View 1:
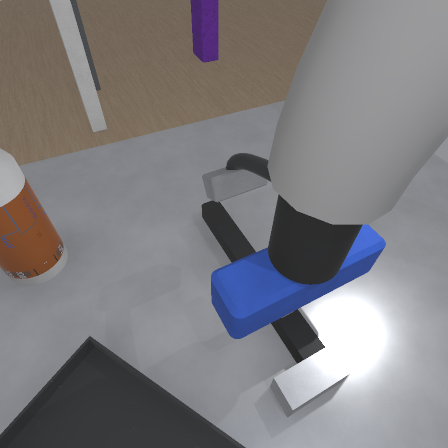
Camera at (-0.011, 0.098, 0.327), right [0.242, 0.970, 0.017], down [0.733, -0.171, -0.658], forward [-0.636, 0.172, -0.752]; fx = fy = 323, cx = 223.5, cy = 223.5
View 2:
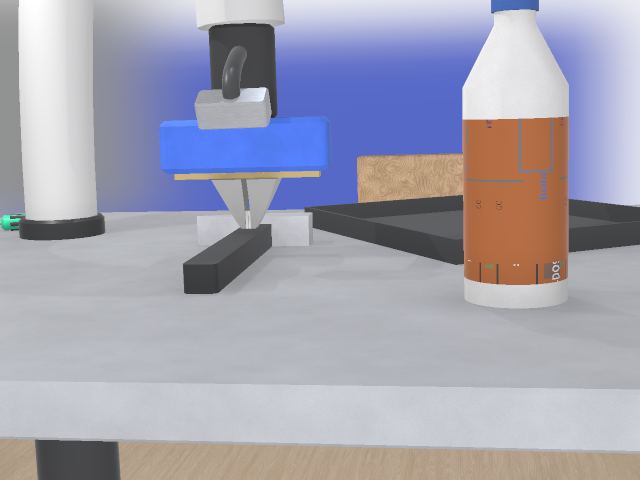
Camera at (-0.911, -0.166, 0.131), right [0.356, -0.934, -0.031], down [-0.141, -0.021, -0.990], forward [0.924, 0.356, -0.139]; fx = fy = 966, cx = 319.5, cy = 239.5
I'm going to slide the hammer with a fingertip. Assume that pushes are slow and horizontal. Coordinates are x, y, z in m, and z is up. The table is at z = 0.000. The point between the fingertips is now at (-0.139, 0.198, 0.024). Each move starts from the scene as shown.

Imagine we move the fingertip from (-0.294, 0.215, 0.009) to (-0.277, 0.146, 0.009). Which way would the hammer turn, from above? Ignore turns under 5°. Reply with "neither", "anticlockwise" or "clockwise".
anticlockwise

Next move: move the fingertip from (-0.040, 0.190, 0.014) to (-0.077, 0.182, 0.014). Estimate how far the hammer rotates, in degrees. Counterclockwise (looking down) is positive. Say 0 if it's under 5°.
-16

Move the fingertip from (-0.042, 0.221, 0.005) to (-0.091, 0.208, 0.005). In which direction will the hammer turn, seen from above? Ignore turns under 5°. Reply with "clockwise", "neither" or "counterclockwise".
neither

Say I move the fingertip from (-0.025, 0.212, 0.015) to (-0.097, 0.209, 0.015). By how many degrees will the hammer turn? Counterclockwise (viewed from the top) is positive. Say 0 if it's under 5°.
0

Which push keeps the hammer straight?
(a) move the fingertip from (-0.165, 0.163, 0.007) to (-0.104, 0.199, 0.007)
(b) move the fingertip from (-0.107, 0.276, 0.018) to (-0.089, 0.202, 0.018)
(b)

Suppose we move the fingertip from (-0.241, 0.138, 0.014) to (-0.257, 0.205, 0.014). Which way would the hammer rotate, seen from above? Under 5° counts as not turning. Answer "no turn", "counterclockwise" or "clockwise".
clockwise
